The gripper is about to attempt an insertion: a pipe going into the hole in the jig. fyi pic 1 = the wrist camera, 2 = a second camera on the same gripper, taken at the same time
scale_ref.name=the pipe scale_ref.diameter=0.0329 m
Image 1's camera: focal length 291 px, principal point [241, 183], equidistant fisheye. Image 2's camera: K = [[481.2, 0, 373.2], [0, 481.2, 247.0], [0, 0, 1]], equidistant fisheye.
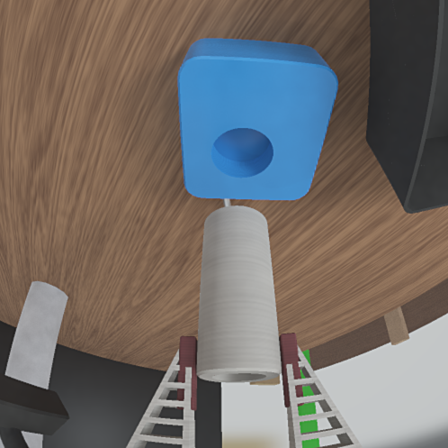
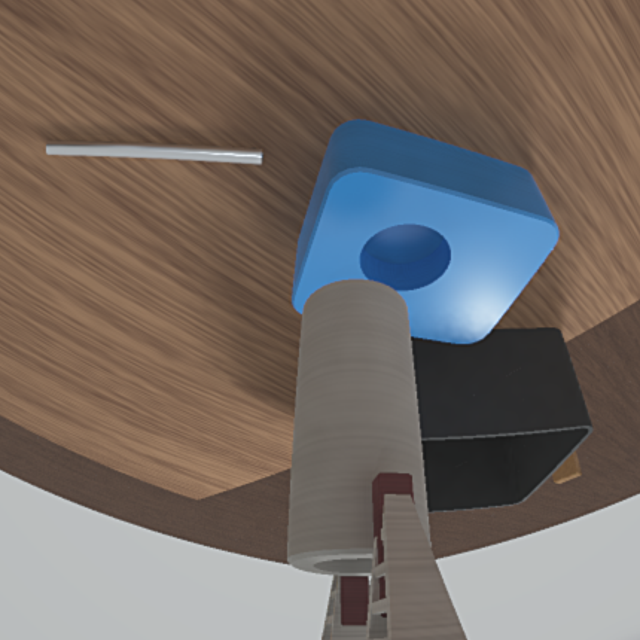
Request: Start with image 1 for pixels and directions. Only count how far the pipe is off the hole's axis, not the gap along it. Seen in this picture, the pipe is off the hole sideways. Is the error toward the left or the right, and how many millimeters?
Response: Toward the left, 5 mm
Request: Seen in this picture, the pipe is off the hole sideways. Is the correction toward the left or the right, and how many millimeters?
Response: Toward the right, 5 mm
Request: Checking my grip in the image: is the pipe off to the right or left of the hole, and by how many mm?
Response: Left, 5 mm
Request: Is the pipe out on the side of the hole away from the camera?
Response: Yes
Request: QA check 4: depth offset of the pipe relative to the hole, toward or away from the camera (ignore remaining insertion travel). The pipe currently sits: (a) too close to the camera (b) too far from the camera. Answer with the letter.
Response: b
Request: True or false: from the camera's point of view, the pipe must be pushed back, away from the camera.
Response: False
